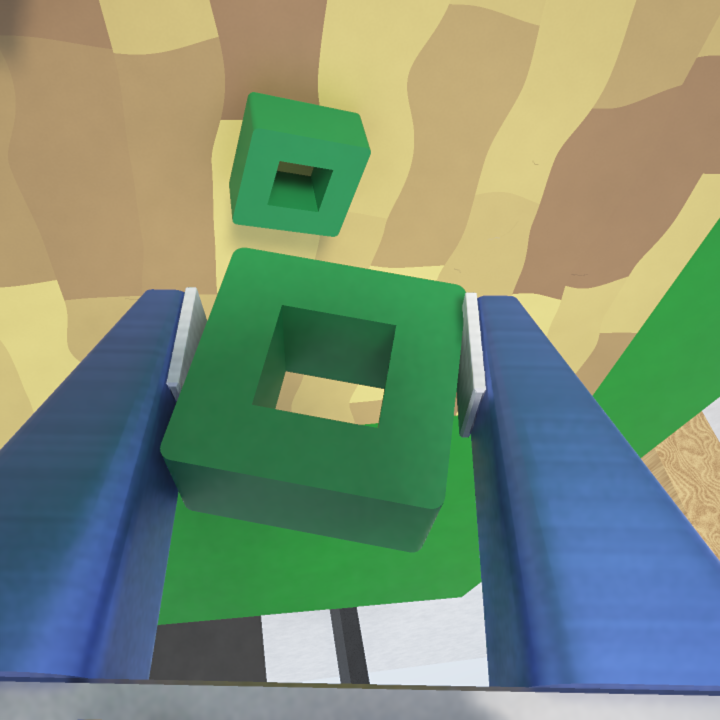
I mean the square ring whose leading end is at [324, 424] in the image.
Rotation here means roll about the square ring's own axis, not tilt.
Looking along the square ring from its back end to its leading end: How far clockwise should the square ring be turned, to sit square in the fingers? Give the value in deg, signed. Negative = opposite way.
-9
